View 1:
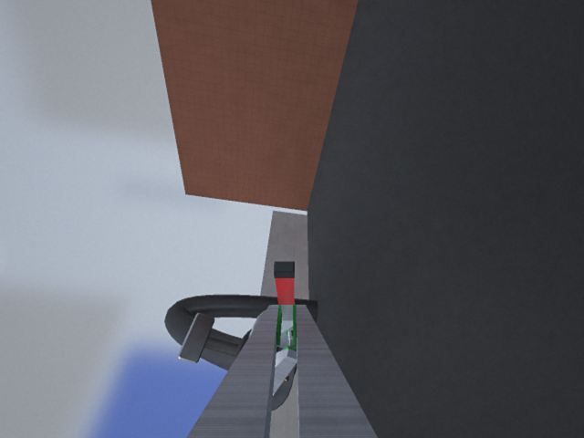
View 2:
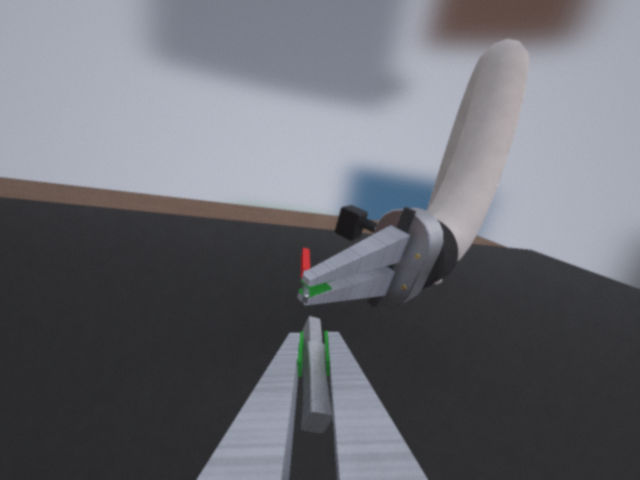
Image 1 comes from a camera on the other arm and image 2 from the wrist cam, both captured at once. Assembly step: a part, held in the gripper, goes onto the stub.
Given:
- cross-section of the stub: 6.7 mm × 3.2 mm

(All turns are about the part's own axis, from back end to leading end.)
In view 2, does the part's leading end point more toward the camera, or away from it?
Away

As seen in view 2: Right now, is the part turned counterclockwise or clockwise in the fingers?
Clockwise

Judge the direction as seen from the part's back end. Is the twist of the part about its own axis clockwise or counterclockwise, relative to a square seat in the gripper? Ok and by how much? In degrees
23° clockwise
